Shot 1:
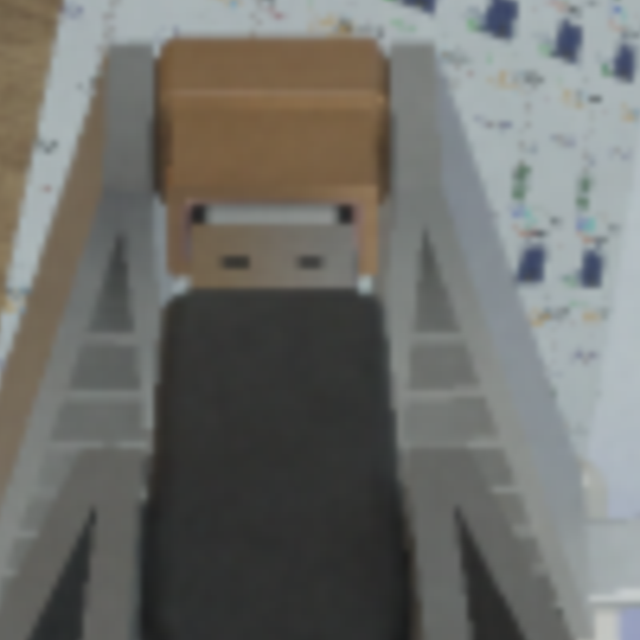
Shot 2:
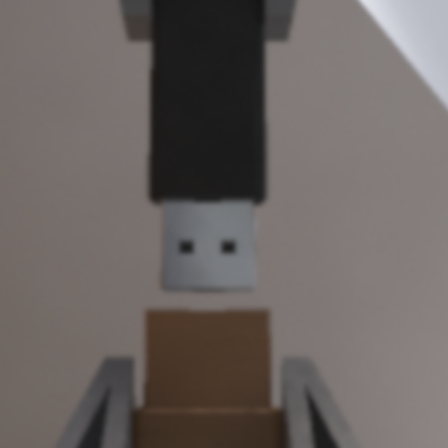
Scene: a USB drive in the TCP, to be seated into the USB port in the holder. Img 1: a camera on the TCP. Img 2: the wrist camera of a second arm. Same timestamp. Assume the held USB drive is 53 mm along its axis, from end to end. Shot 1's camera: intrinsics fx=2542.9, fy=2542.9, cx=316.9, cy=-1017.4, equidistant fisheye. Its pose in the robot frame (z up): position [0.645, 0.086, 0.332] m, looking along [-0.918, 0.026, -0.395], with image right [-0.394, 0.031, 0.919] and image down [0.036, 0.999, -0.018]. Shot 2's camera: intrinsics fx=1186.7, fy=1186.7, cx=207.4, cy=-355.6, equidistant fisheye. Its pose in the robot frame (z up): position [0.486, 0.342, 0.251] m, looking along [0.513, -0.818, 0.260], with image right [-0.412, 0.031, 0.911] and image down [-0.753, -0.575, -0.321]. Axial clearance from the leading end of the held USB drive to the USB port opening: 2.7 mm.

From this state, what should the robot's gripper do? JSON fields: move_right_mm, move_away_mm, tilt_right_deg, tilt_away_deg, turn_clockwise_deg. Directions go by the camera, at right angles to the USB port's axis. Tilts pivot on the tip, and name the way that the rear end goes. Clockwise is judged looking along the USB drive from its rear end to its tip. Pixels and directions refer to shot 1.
{"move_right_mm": 0.0, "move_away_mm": 0.0, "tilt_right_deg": 0, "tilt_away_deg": 0, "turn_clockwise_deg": 0}

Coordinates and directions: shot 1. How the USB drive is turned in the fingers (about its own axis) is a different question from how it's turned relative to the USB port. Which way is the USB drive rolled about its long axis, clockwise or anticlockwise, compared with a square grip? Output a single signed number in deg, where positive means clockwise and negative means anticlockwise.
0

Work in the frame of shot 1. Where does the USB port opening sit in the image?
(272, 232)

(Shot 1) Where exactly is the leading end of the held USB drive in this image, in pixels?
(273, 249)

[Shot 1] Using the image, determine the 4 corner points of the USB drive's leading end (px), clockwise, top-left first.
(190, 223), (355, 223), (355, 274), (191, 274)

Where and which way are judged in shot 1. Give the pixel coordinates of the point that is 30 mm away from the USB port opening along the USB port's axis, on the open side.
(274, 453)

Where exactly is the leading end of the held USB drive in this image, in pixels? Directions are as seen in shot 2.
(207, 291)

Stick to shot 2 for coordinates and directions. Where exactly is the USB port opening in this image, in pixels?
(207, 311)

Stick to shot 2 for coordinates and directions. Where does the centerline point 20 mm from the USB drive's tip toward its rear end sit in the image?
(207, 144)

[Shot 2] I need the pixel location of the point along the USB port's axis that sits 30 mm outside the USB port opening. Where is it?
(207, 92)

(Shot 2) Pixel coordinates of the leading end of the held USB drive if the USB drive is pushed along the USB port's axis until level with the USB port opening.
(207, 311)

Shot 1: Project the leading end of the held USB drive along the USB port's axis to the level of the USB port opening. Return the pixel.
(272, 232)
